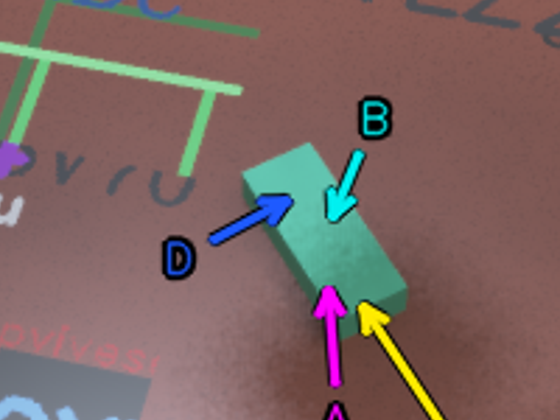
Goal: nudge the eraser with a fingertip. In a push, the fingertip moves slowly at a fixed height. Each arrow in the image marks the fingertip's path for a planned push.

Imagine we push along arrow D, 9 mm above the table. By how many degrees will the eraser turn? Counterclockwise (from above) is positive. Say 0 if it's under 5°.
-32
